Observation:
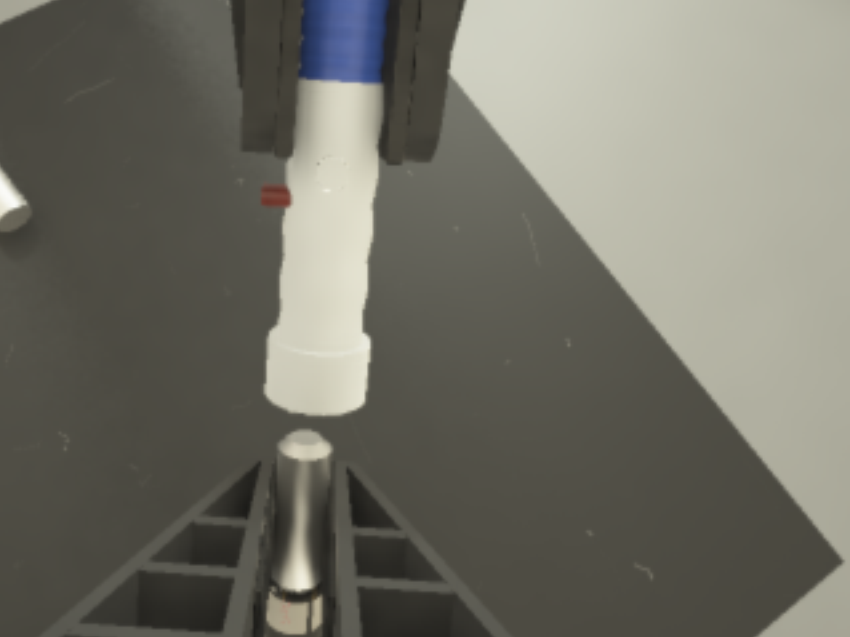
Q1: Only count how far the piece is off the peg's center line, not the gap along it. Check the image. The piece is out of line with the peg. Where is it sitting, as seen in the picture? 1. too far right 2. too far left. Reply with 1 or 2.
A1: 1

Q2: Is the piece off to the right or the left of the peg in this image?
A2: The right

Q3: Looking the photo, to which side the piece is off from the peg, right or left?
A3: Right
